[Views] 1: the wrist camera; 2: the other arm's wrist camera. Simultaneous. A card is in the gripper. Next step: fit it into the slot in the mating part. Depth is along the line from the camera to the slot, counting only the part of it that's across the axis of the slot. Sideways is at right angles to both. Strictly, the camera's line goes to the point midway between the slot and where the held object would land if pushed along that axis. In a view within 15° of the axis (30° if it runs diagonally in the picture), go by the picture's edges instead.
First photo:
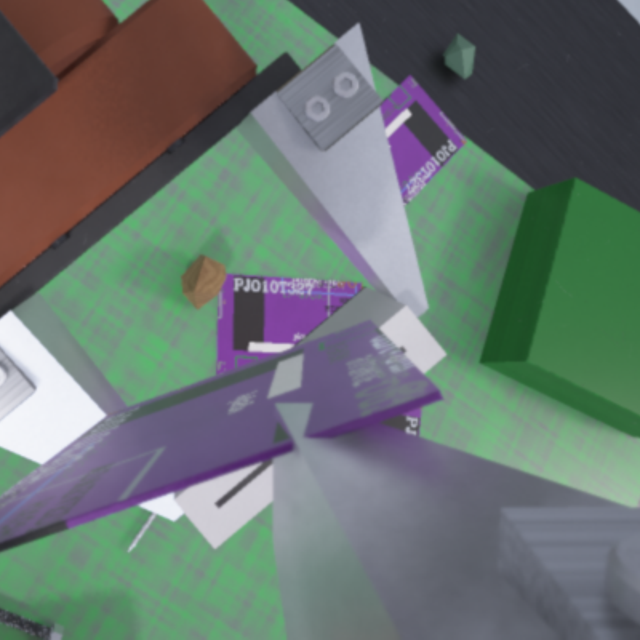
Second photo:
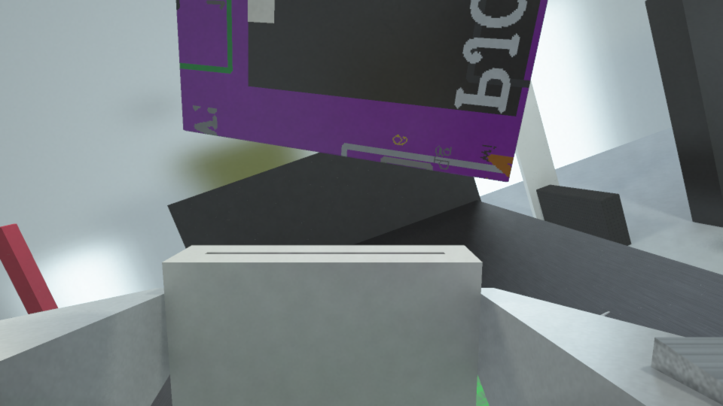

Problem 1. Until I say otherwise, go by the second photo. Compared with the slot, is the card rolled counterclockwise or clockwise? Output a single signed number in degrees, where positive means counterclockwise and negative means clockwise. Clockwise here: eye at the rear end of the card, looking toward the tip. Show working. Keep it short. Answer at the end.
Across its tip, its midline runs from [191, 131] to [497, 180]
Matched to the slot, that would run from [159, 138] to [489, 167]
So it's rolled about 19° clockwise
Final answer: -19

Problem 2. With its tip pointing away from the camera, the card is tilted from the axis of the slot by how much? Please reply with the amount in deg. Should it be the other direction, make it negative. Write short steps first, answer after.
If it were straight, the card would be seen about 89° from end-on
It's seen about 79° from end-on
Its rear end leans 89 - 79 = 10° toward the camera, so its tip points away from the camera
Final answer: 10

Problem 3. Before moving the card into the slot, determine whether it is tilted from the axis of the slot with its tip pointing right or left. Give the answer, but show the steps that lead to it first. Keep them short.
Tip at [325, 153]
10 mm back along its center line: [329, 86]
If it were straight, that would be at [325, 86]
The difference has a component of 4.8 px right
At about 6.73 px/mm, that's 4.8 / 6.73 = 0.7 mm
Its rear end leans asin(0.7 / 10) = 4° that way, so its tip points left
Final answer: left

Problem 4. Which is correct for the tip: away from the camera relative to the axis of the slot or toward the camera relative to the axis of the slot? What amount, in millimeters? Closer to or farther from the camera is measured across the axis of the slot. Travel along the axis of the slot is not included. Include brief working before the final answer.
The second photo: tip at [325, 153], slot at [325, 253]
The first photo: tip at [238, 369], slot at [310, 426]
Let g be the gap along the axis, d the offset away from the second photo's camera, and s the offset to the right in the second photo
s ≈ 0.3 mm
In the second photo it looks 15.4 mm out along the axis: 0.96 g + 0.26 d = 15.4
In the first photo it looks -16.3 mm out along the axis: 0.33 g + 0.92 d + 0.2 s = -16.3
Solving: g = 23.1 mm, d = -26.1 mm
Final answer: 26.1 mm toward

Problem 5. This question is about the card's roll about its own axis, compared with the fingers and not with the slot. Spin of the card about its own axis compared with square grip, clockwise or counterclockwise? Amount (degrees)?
20° counterclockwise
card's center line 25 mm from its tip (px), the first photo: [224, 389]
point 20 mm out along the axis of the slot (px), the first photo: [329, 455]
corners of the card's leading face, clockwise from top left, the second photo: [189, 131], [193, 131], [497, 179], [497, 181]
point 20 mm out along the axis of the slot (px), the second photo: [324, 165]
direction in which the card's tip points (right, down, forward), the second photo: [-0.09, 0.95, 0.31]
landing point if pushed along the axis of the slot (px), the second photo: [327, 295]
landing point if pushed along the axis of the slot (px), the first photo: [227, 346]
